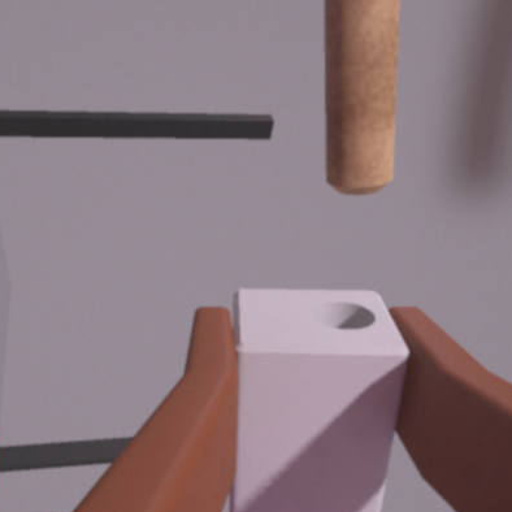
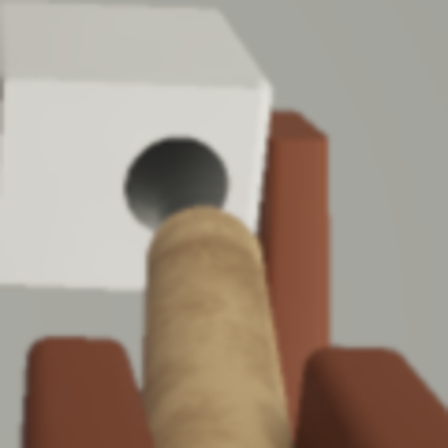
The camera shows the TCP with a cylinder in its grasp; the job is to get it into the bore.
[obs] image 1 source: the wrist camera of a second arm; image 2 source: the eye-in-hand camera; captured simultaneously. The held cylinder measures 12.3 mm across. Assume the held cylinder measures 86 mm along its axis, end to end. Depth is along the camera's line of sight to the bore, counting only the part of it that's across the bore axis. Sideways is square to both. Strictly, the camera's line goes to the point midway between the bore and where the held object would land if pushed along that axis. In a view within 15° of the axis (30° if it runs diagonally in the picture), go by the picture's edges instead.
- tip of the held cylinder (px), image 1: x=358, y=189
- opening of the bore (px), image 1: x=343, y=315
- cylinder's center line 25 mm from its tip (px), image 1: x=360, y=46
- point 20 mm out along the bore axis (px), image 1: x=354, y=224
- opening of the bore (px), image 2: x=176, y=186
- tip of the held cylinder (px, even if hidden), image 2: x=202, y=256
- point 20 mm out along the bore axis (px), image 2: x=195, y=236
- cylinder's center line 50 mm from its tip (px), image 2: x=214, y=440
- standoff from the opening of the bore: 27 mm
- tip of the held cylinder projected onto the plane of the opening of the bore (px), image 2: x=176, y=186
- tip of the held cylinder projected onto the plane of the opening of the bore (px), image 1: x=343, y=315
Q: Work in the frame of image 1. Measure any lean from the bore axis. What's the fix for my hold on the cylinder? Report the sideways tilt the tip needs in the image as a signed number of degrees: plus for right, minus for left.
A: -5.7°
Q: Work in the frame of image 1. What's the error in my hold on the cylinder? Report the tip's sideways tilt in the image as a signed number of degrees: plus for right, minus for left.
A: 5.7°
